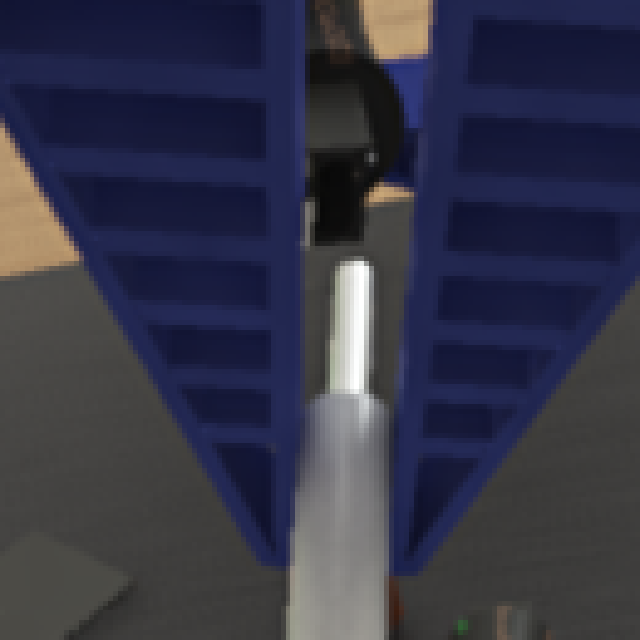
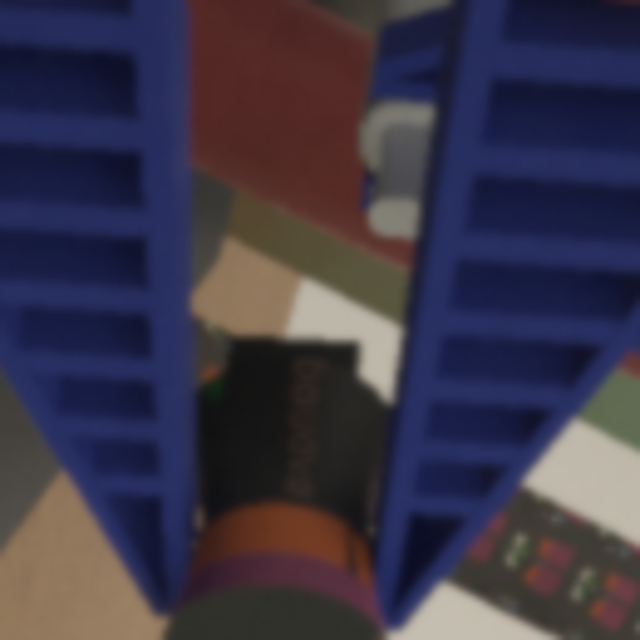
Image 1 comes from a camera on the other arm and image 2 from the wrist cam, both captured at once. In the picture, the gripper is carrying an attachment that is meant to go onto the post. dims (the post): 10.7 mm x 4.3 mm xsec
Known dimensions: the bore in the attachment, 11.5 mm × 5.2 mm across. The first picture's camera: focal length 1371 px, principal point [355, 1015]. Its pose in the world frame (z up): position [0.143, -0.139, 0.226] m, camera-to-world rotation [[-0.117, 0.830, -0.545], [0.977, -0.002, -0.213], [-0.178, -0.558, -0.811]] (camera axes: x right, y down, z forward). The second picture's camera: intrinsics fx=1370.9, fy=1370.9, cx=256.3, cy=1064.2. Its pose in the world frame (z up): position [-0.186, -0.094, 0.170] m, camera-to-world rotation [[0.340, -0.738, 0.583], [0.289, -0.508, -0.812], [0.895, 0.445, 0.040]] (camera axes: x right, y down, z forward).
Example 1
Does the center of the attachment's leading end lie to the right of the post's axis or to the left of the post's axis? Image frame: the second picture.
Left

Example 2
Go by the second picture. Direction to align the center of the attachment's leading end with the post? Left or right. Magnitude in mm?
Right, 11.7 mm

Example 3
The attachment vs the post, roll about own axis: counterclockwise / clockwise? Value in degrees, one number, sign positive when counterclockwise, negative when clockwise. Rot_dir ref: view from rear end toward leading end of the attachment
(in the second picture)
+1.3

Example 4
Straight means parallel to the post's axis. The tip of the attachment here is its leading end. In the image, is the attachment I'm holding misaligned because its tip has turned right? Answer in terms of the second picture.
No

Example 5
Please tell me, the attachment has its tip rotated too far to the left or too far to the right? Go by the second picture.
Too far to the left.

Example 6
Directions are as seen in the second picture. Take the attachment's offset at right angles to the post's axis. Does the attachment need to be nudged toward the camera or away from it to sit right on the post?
Toward it

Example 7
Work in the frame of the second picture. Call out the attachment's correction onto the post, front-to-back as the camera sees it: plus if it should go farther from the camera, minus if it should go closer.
-3.1 mm

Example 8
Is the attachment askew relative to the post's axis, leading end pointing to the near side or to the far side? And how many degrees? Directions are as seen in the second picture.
Near side, 12.1°

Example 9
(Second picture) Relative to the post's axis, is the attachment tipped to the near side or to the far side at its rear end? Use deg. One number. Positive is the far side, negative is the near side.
+12.1

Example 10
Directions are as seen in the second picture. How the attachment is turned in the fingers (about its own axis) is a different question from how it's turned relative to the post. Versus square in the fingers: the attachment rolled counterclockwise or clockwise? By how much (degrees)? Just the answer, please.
Counterclockwise, 1.3°

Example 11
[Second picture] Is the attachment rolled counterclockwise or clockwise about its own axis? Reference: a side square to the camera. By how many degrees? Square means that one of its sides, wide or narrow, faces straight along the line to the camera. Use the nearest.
Counterclockwise, 1.3°

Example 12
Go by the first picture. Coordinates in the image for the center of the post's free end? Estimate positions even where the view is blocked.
[353, 302]

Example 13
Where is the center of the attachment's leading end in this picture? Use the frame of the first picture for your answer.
[336, 199]

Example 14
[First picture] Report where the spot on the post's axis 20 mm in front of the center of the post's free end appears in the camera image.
[360, 167]

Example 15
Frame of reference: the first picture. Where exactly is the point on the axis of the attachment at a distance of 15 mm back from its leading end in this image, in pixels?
[316, 106]

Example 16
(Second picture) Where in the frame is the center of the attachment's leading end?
[294, 365]

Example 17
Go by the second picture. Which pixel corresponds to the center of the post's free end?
[412, 219]

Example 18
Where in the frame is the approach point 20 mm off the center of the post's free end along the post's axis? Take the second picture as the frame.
[404, 309]

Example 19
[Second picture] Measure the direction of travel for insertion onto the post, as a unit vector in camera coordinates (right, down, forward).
[0.11, -0.84, 0.53]

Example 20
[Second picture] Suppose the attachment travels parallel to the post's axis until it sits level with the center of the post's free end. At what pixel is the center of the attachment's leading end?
[315, 233]

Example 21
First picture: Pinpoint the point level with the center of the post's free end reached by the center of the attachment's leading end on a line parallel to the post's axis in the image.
[325, 381]
